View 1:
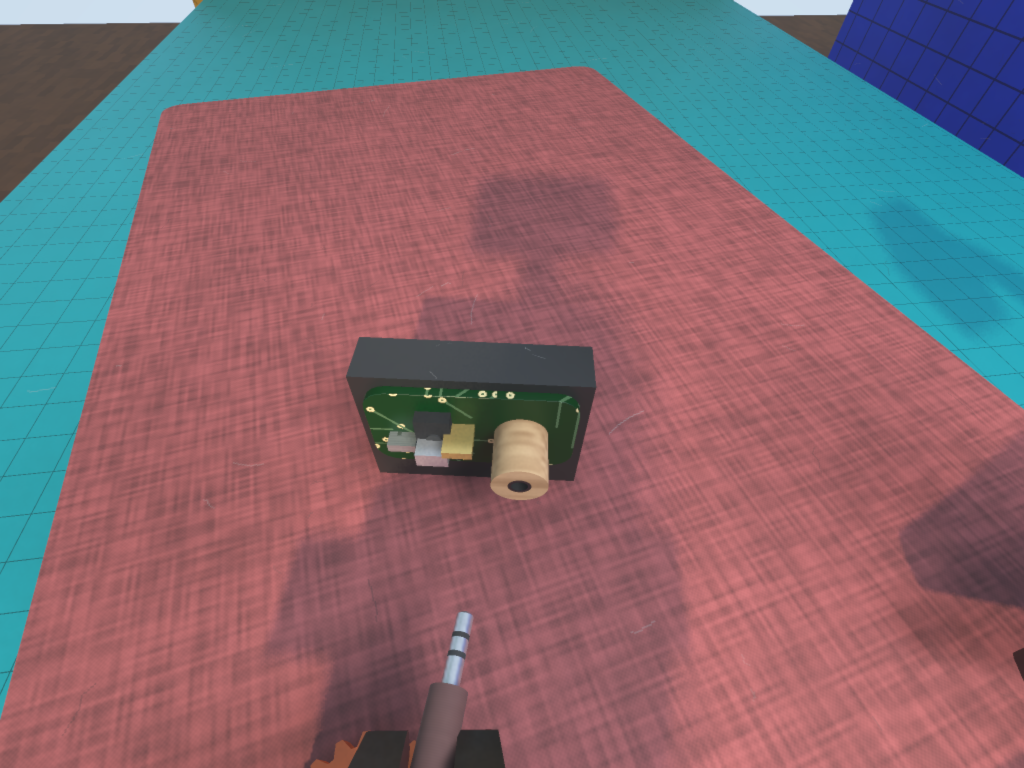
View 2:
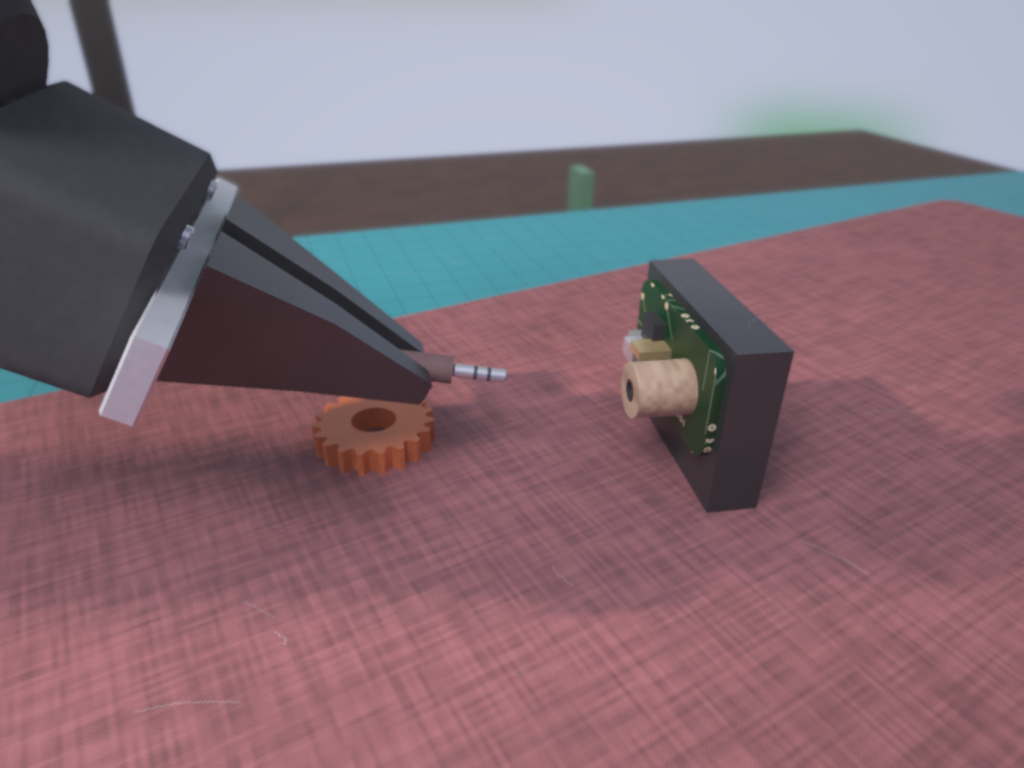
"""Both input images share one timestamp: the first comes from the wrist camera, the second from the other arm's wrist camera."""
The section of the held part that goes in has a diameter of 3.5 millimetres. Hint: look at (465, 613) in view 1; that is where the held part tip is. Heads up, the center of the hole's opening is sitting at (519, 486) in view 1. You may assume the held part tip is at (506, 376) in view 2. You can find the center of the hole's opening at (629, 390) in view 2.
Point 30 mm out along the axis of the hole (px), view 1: (515, 617)
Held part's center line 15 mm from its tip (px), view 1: (447, 696)
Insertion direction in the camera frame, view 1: [0.04, -0.76, 0.65]
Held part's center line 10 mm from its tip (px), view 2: (468, 371)
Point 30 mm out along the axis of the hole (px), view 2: (512, 398)
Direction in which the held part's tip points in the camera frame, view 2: [0.99, 0.12, 0.12]
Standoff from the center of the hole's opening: 29.8 mm
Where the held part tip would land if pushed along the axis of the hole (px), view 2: (618, 368)
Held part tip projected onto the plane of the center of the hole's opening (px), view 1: (477, 483)
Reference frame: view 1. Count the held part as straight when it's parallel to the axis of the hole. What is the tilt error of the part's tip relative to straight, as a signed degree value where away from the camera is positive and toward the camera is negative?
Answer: +8°
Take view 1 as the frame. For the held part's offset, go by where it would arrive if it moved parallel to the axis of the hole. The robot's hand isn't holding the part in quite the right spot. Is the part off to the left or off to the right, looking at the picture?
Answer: It's off to the left.
